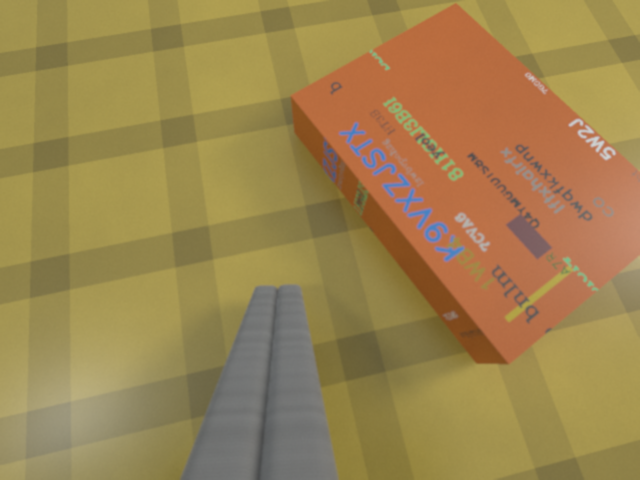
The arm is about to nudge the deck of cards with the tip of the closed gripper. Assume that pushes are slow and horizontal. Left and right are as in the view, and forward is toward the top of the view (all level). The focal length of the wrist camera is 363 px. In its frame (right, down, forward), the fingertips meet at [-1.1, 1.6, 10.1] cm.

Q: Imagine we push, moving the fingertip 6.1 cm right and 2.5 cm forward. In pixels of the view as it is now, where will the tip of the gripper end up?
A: [486, 213]

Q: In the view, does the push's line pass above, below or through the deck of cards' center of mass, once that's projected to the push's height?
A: Below it

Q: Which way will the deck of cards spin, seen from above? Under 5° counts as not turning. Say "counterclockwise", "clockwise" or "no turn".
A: counterclockwise
